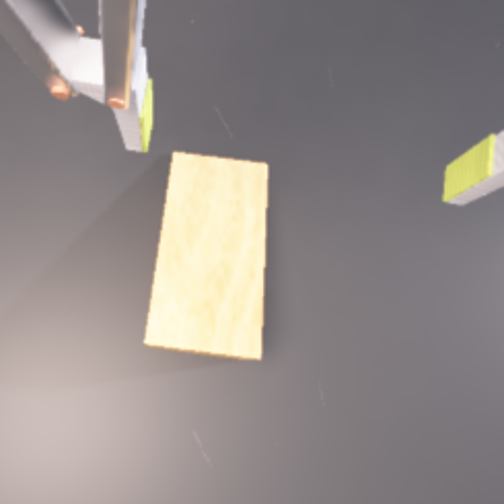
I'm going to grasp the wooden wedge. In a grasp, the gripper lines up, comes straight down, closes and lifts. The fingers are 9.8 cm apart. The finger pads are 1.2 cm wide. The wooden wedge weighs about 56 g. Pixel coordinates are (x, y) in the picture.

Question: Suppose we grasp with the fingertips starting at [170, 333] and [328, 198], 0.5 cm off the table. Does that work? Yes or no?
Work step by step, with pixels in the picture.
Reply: Way in: a finger hits the wooden wedge at [177, 342].
Answer: No
